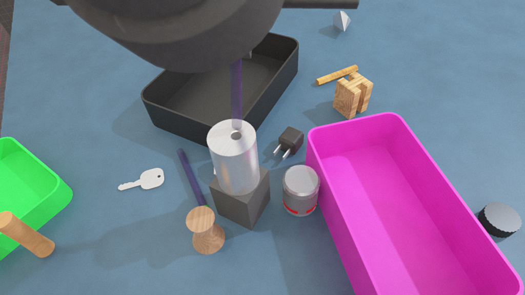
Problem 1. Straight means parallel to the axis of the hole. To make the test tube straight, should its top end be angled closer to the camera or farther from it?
It should be angled closer to the camera.
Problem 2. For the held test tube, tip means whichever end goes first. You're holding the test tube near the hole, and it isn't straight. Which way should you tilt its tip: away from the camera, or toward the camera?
away
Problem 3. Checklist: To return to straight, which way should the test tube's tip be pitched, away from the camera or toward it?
The tip should be pitched 9.7° away from the camera.
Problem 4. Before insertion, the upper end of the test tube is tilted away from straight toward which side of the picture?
Right
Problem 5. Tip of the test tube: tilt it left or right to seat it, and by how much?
Right by 6.3°
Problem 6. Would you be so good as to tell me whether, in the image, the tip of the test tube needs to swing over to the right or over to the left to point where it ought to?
It needs to swing 6.3° over to the right.
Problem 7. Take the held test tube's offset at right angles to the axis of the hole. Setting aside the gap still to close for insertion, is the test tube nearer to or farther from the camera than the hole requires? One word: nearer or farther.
farther
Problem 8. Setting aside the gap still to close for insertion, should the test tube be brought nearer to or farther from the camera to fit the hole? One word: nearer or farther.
nearer
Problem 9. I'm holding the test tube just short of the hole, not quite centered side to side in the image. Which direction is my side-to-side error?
Rightward.
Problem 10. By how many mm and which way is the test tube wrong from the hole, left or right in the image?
1.8 mm right
